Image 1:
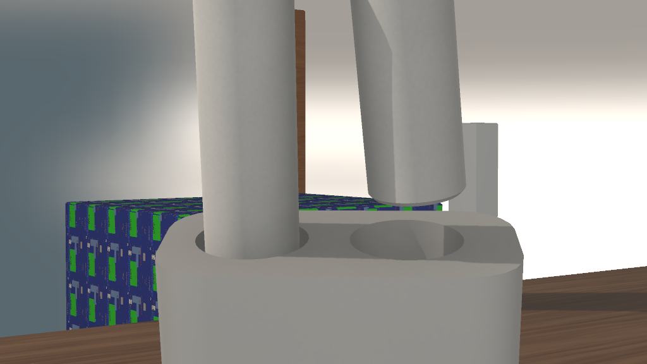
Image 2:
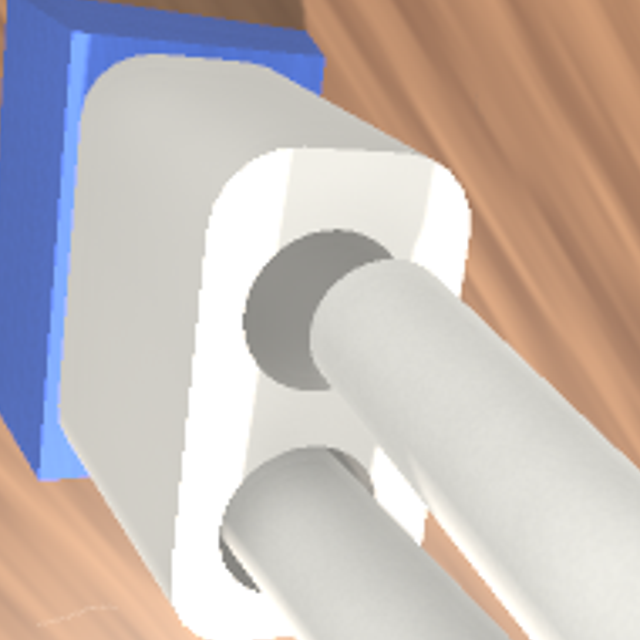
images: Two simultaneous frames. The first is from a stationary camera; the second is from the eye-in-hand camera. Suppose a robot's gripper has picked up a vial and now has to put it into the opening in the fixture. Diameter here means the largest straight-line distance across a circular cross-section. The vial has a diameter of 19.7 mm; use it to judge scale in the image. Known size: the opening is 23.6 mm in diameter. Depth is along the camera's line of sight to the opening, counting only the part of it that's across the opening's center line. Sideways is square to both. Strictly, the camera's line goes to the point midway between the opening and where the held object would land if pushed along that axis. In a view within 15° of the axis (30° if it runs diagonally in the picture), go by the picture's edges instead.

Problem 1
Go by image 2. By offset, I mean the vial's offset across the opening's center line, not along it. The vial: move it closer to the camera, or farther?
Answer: Closer

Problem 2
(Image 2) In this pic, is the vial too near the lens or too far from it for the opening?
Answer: Too far

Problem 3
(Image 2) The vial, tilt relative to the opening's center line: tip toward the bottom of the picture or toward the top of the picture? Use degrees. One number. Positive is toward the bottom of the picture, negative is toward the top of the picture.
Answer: -5

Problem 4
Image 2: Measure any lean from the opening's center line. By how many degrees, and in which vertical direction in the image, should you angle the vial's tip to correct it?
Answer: 5° down

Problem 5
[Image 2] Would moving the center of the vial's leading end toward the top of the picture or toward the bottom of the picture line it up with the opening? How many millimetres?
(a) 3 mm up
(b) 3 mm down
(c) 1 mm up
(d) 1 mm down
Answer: b

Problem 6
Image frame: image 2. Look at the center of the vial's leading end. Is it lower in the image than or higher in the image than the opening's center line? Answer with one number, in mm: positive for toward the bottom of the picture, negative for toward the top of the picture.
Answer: -3
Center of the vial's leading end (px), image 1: [417, 192]
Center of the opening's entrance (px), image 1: [406, 239]
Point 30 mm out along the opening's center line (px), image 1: [408, 97]
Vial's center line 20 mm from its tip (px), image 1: [409, 95]
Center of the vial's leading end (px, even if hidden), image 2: [379, 324]
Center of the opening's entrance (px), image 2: [327, 311]
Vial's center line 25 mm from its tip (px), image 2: [458, 411]
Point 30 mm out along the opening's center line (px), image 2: [423, 392]
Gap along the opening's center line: 11 mm
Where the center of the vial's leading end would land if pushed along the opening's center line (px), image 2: [346, 298]
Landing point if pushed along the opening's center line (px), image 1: [416, 243]

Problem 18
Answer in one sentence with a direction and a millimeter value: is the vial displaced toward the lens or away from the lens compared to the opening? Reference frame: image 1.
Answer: It is displaced 2 mm toward the lens.

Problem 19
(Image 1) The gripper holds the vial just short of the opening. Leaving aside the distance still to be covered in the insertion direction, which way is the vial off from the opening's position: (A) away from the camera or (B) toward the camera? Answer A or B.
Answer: B
